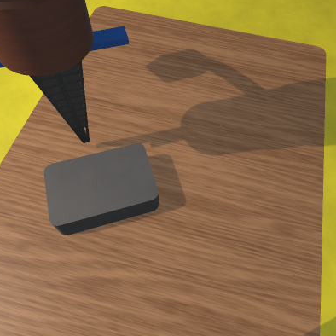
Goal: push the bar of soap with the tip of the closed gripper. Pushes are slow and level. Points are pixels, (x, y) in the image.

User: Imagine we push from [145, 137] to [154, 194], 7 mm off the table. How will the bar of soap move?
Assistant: It slides, and turns clockwise by about 30° (seen from above).
